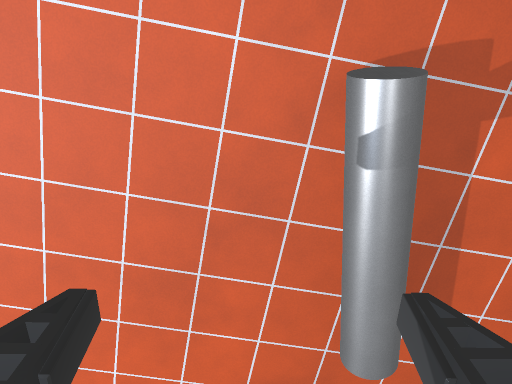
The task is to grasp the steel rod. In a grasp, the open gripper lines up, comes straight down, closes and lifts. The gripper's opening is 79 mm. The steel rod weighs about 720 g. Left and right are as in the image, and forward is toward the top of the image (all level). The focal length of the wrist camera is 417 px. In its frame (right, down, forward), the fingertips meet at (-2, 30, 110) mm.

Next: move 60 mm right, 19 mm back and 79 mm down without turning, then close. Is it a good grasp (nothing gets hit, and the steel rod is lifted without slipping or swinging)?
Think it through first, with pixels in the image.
Open fingertips: (295, 223) and (468, 225)
Their height above the table: 6 mm
Way in: clear.
The fingers overlap it by 22 mm from their tips.
Width at the pads: 29 mm
Once gripped, the pads press on it head-on.
Weight: about 720 g
Center of mass: (376, 237), 2 mm horizontally from the middle of where it's gripped
The pads can hold that.
Answer: Yes

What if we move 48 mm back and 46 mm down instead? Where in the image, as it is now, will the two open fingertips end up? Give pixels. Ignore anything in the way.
(154, 324) and (346, 326)
